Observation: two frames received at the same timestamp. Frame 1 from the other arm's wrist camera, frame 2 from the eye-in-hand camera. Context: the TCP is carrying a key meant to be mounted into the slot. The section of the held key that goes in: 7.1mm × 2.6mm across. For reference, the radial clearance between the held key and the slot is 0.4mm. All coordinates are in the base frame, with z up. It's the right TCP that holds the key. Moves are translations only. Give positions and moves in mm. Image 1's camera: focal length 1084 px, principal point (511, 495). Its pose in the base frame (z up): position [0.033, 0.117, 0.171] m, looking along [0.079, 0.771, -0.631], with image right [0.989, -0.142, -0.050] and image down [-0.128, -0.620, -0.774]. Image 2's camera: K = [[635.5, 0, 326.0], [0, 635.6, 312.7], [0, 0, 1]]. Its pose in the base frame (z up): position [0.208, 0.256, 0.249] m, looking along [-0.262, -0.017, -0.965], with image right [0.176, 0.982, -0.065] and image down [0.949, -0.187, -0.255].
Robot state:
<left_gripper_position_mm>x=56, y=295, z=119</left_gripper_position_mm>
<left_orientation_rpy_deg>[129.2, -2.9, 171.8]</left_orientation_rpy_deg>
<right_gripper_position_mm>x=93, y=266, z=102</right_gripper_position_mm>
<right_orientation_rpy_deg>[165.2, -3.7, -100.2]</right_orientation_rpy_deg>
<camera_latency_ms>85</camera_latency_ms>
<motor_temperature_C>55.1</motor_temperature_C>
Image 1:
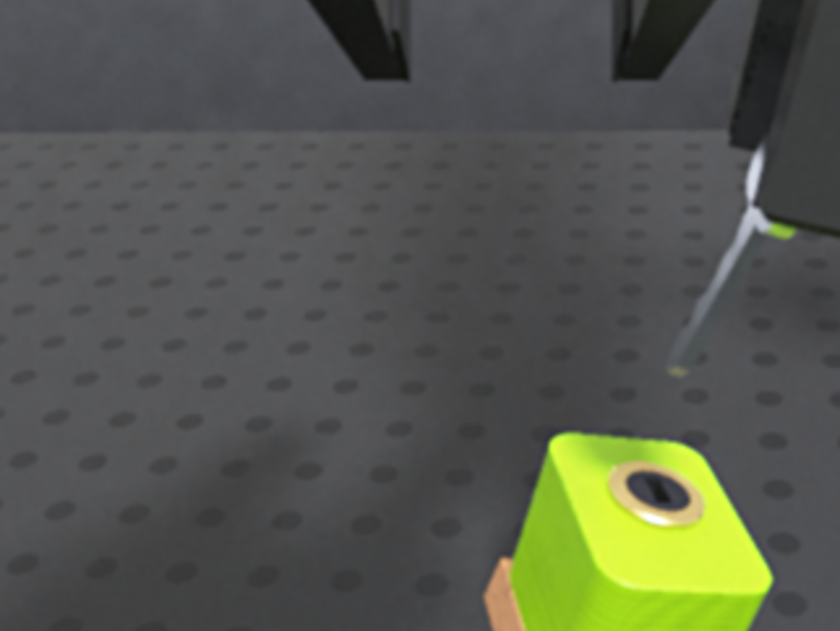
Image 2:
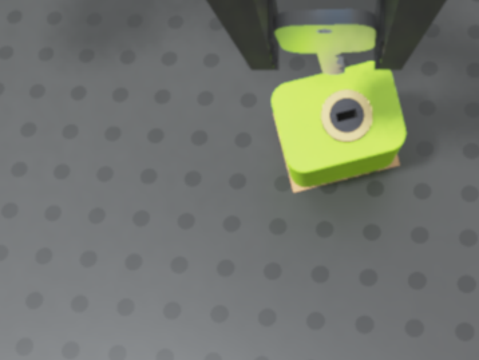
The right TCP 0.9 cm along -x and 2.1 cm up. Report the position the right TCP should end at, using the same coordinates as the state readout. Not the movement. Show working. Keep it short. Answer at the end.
Now at x=93, y=266, z=102
Move by x=-9, y=0, z=21
x: 93 - 9 = 84
y: 266 + 0 = 266
z: 102 + 21 = 123
Answer: x=84, y=266, z=123

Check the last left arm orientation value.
[129.2, -2.9, 171.8]
